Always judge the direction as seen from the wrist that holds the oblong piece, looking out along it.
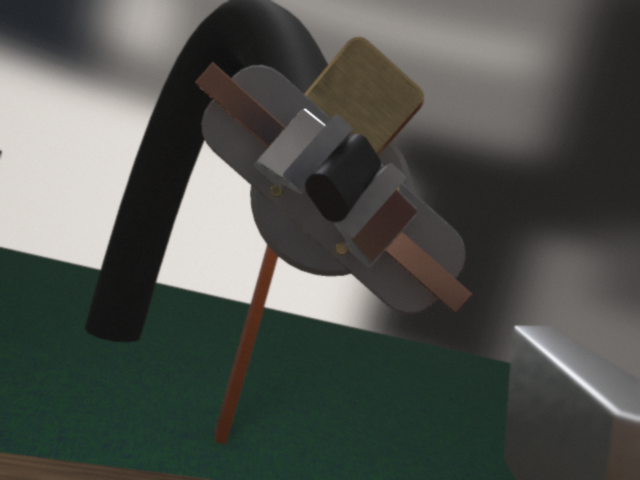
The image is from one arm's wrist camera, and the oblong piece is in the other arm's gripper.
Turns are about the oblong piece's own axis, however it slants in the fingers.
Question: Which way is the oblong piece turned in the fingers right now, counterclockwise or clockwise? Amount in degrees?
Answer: counterclockwise, 17°

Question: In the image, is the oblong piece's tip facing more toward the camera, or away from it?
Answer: toward

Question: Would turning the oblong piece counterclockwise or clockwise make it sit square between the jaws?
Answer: clockwise
